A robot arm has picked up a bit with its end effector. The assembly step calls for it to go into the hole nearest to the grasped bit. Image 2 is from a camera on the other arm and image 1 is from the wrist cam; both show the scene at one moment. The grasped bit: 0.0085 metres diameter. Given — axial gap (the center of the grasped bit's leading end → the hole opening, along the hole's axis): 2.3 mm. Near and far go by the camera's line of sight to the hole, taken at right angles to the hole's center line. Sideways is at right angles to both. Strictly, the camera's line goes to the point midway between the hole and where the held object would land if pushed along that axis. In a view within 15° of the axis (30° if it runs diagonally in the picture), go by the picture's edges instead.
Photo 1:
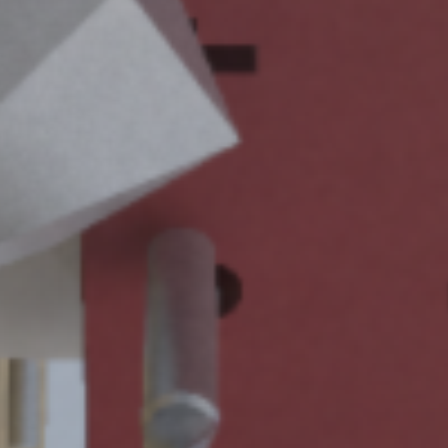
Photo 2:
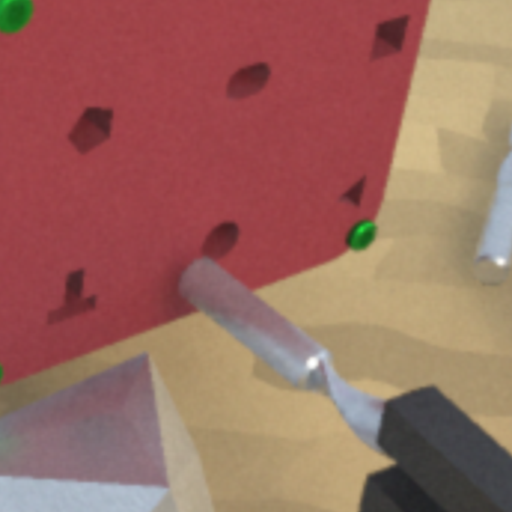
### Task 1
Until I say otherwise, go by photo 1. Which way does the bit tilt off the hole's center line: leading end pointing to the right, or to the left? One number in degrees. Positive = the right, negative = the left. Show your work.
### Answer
Leading end at (181, 251)
30 mm back along its center line: (180, 409)
If it were straight, that would be at (183, 395)
The difference has a component of 3.5 px to the left
At about 8.96 px/mm, that's 3.5 / 8.96 = 0.4 mm
Its tail end leans asin(0.4 / 30) = 1° that way, so its leading end points to the right
Answer: +1
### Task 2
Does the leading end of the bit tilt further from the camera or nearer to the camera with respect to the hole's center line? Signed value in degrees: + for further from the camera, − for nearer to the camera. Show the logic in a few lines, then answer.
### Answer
If it were straight, the bit would be seen about 32° from end-on
It's seen about 36° from end-on
Its tail end leans 36 - 32 = 4° further from the camera, so its leading end points nearer to the camera
Answer: -4
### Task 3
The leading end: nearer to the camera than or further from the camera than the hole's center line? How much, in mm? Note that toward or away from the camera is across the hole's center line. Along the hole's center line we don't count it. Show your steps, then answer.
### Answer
Photo 1: leading end at (181, 251), hole at (208, 291)
Photo 2: leading end at (193, 274), hole at (220, 241)
Let g be the gap along the axis, d the offset away from photo 1's camera, and s the offset to the right in photo 1
s ≈ -3.3 mm
In photo 1 it looks -5.3 mm out along the axis: 0.56 g + 0.83 d + 0.01 s = -5.3
In photo 2 it looks 0.2 mm out along the axis: 0.81 g + 0.39 d - 0.43 s = 0.2
Solving: g = 2.3 mm, d = -7.9 mm
Answer: 7.9 mm nearer
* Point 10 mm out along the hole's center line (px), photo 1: (209, 336)
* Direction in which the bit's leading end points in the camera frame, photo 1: [0.02, -0.52, 0.86]
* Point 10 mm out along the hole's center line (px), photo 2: (254, 270)
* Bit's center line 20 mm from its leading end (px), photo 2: (267, 334)
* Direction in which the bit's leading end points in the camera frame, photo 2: [-0.58, -0.51, 0.63]
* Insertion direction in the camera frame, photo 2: [-0.52, -0.53, 0.67]
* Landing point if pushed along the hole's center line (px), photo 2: (185, 268)
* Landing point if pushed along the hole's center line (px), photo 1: (181, 241)
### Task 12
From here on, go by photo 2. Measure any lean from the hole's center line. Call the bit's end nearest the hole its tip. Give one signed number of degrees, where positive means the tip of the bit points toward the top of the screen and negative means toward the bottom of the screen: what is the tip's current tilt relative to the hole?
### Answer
-3
